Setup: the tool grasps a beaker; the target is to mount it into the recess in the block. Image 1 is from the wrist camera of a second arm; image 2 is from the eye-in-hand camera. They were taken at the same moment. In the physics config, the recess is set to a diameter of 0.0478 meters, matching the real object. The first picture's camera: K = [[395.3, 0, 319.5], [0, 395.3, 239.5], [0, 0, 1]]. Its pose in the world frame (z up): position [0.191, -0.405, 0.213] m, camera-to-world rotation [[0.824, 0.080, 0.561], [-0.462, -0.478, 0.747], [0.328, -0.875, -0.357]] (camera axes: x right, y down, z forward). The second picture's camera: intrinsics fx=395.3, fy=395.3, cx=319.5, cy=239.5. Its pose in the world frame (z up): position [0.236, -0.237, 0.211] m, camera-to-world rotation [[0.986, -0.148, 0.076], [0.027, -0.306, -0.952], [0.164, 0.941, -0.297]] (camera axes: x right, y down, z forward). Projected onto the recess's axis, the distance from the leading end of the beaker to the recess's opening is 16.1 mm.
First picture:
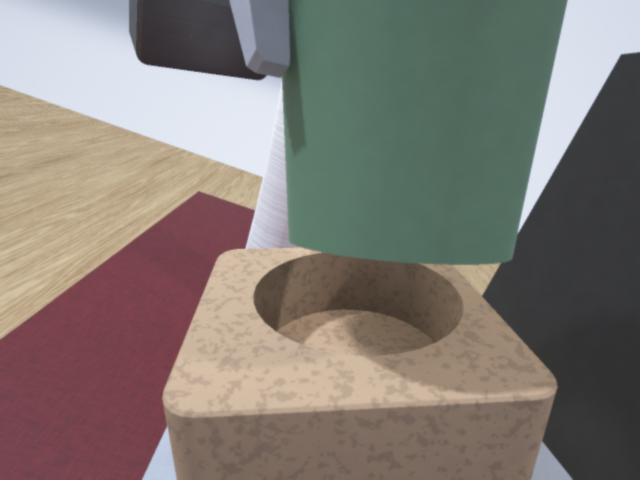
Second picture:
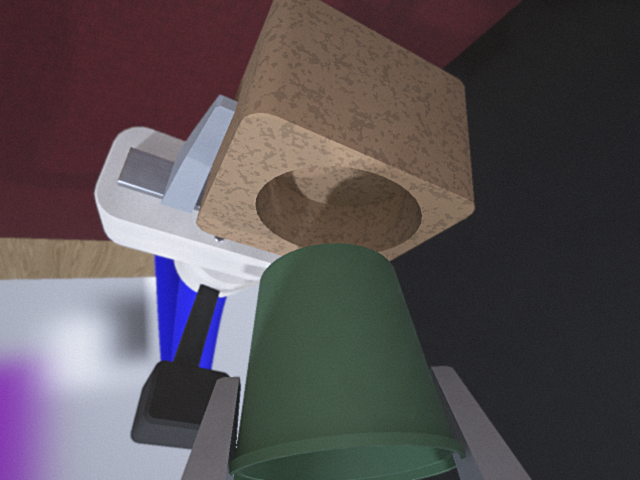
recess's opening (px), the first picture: [356, 290]
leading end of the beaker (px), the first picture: [394, 245]
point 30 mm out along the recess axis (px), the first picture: [362, 162]
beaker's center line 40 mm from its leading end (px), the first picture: [412, 27]
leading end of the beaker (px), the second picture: [327, 285]
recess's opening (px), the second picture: [337, 218]
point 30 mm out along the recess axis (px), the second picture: [326, 318]
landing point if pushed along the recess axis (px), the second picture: [332, 238]
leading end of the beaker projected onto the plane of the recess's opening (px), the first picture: [388, 317]
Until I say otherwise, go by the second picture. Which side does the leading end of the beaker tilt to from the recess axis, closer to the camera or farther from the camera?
farther
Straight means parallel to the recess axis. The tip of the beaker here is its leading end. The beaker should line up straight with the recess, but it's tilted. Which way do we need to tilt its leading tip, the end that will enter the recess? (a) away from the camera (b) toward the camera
b
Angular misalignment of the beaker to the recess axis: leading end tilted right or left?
left
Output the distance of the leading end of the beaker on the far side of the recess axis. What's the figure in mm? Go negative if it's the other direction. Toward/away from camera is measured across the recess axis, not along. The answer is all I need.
12.8
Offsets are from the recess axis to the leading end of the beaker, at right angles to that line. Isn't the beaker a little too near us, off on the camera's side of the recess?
No
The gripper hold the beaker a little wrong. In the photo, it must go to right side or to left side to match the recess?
Right side
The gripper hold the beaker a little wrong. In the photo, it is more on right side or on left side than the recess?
Left side
